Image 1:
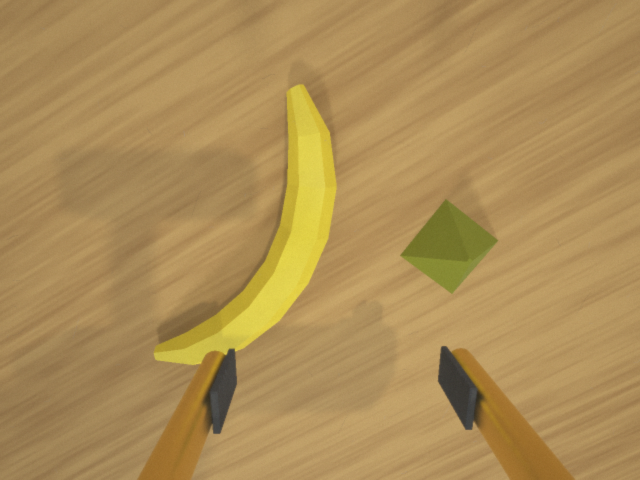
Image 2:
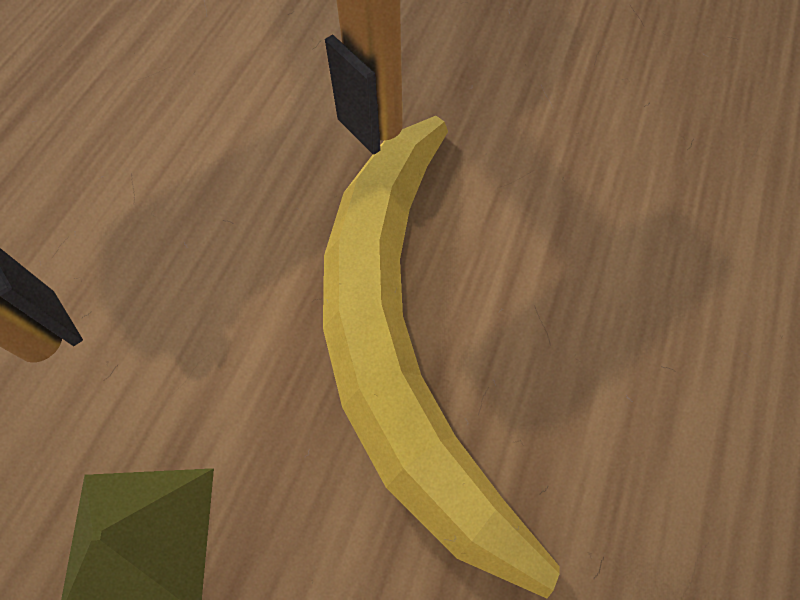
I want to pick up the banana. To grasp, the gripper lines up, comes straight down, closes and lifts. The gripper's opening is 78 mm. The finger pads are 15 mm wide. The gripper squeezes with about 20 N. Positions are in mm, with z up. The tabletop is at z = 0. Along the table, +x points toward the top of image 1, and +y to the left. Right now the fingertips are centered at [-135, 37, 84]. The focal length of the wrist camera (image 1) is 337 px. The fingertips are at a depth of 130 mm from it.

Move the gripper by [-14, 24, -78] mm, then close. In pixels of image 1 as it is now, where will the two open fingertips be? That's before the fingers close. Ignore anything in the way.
[226, 311] and [353, 310]

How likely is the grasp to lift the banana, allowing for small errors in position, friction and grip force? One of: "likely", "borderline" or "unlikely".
unlikely

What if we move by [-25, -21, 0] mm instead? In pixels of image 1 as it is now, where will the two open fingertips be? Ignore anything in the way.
[293, 421] and [485, 418]

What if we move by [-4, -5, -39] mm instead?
[264, 326] and [419, 325]

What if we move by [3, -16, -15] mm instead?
[280, 338] and [462, 336]

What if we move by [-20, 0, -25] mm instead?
[250, 372] and [416, 370]
